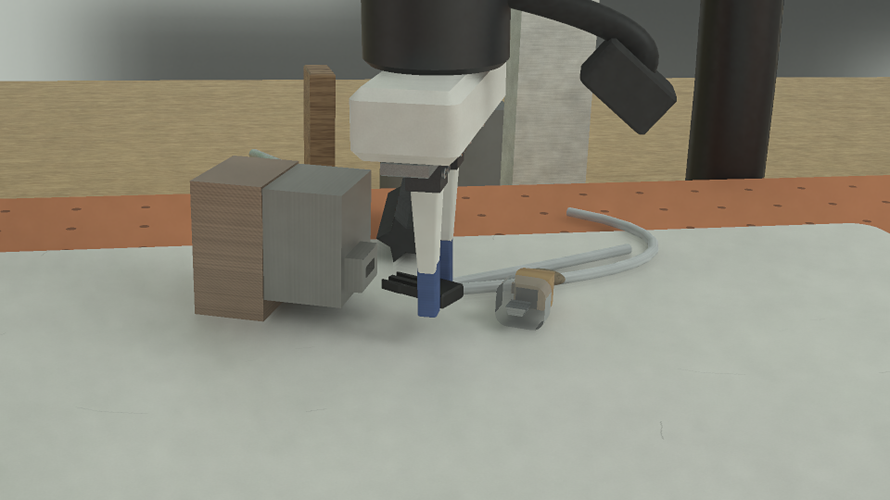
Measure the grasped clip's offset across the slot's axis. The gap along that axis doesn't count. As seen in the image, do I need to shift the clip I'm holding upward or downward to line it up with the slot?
upward
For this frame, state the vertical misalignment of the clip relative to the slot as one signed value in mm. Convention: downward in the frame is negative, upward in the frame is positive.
-5.3 mm
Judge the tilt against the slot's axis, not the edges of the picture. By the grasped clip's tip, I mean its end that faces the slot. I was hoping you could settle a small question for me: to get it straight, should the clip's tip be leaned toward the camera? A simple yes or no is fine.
Yes
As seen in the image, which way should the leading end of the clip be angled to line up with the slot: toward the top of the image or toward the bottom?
bottom
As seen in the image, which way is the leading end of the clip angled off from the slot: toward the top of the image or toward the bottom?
top
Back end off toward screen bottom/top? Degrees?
Toward screen bottom, 7°
